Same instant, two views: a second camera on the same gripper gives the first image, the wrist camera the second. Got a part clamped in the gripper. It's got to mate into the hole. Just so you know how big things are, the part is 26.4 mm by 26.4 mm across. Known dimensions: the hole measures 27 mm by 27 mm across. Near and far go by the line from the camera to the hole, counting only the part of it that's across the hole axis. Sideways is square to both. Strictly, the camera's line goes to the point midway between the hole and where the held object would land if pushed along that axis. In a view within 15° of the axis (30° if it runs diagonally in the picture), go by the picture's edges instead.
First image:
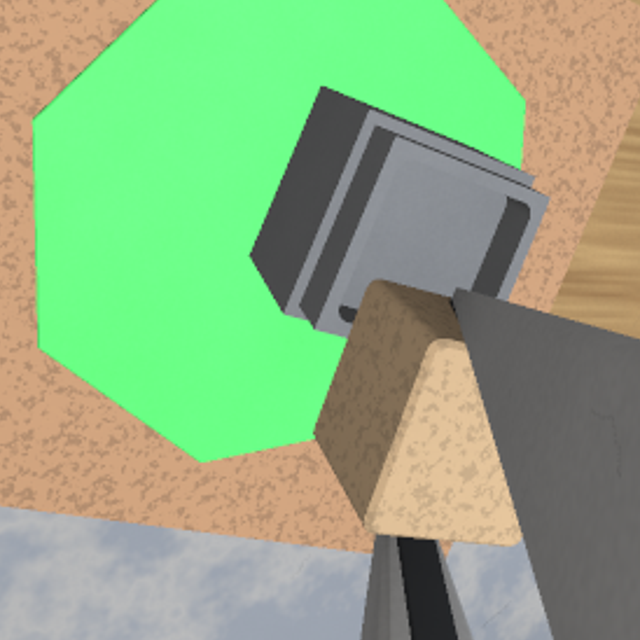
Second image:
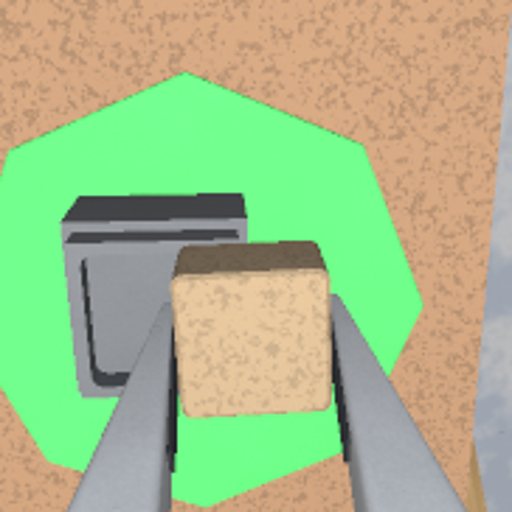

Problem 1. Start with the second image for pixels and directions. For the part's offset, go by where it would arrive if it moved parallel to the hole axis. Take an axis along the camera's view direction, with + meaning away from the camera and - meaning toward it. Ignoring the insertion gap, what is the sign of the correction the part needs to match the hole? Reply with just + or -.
+
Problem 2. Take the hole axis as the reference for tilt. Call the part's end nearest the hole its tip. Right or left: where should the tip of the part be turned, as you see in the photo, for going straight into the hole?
left
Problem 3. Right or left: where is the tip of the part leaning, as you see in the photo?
right
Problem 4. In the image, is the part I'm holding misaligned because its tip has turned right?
Yes
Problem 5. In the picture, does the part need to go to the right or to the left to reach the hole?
It needs to go to the left.
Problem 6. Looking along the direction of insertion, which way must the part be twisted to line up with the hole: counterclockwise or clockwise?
clockwise
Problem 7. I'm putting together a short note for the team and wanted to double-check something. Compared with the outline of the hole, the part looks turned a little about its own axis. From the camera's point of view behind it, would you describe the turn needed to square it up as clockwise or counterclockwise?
Clockwise
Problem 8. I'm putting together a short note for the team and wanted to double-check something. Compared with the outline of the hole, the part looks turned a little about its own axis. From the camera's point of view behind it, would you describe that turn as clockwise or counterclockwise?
Counterclockwise
